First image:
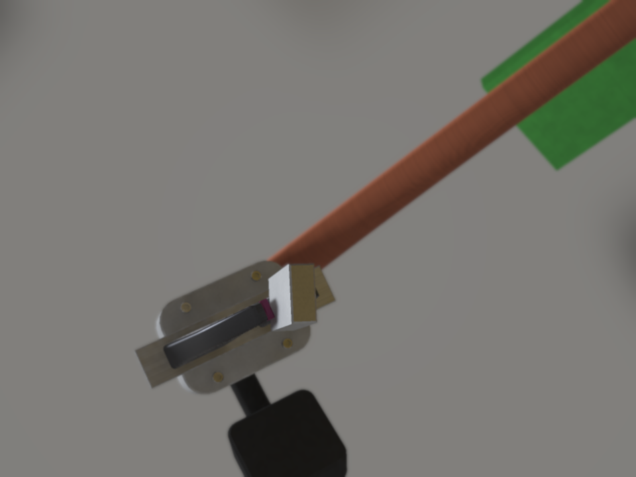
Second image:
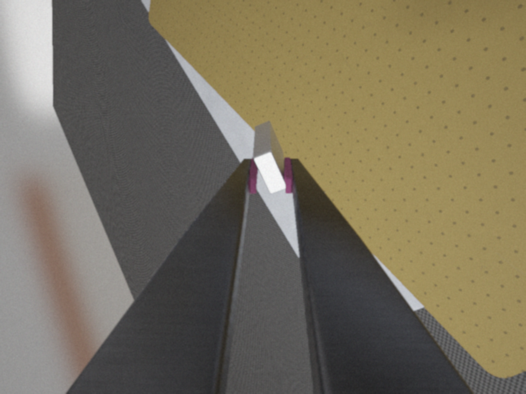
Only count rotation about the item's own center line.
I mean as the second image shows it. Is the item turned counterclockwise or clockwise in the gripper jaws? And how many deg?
counterclockwise, 23 degrees
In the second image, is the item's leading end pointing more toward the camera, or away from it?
away
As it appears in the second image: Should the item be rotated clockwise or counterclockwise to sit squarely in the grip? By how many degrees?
clockwise, 23 degrees
